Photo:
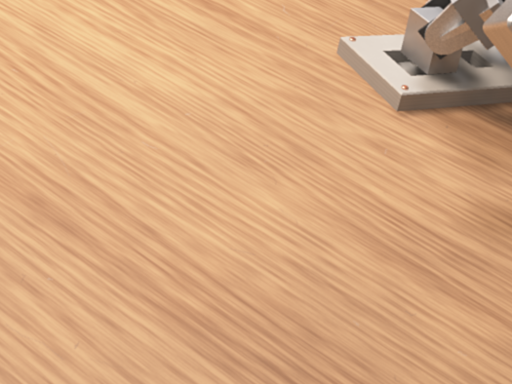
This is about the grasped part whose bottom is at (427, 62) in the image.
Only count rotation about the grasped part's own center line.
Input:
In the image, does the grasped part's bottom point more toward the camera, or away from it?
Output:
away
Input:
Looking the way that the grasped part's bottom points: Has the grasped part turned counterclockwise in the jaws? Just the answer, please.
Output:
yes
